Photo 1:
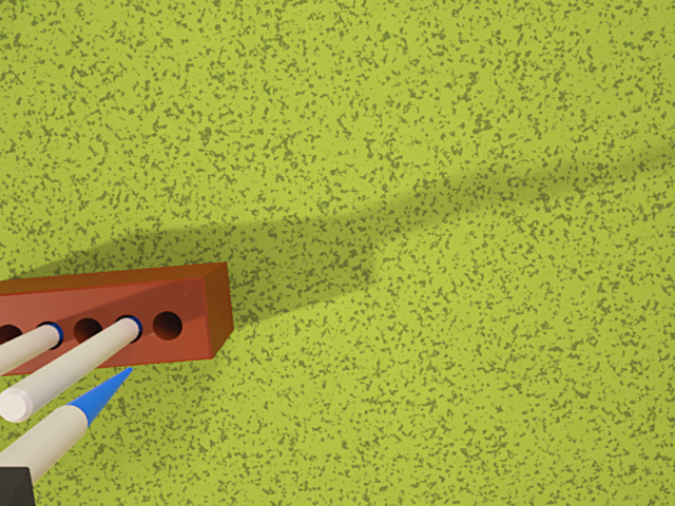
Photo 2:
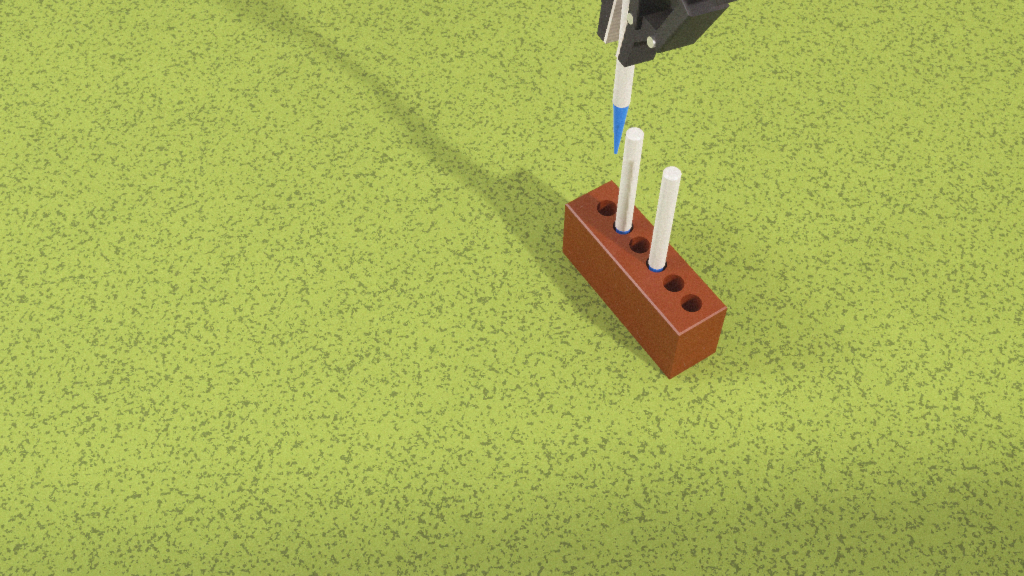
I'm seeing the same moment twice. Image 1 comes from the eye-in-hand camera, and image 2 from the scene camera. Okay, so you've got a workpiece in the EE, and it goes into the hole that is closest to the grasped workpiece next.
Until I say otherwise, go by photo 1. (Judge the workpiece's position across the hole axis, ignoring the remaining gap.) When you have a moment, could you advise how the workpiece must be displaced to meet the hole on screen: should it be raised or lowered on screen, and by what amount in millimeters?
Raised, 2.5 mm
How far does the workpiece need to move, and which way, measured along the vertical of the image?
2.5 mm toward the top
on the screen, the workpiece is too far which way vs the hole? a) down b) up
a
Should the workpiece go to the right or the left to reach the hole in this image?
The left
